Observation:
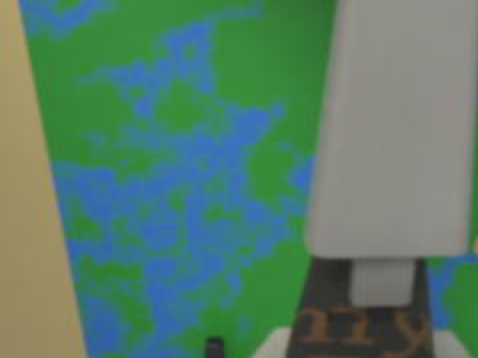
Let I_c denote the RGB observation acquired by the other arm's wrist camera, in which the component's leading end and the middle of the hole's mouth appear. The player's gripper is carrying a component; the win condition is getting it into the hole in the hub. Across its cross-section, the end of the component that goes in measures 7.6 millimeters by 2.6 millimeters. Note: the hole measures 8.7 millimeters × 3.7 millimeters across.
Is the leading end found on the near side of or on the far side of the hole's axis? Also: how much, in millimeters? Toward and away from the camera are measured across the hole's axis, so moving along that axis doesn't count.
0.1 mm to the near side
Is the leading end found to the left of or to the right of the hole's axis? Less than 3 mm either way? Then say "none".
none
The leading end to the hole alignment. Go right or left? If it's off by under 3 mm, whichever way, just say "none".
none
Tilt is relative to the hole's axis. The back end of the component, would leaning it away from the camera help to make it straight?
Yes
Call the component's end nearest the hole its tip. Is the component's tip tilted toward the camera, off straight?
No.
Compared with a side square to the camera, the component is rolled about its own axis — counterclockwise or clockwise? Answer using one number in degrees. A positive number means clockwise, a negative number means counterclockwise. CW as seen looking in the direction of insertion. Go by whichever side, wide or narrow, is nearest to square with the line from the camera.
-15
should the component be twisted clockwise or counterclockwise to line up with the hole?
clockwise
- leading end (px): (379, 300)
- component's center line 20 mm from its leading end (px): (394, 151)
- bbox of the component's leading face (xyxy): [348, 294, 411, 307]
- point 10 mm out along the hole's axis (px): (362, 242)
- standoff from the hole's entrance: 2.1 mm
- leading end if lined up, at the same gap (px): (361, 299)
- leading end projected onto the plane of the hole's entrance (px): (379, 315)
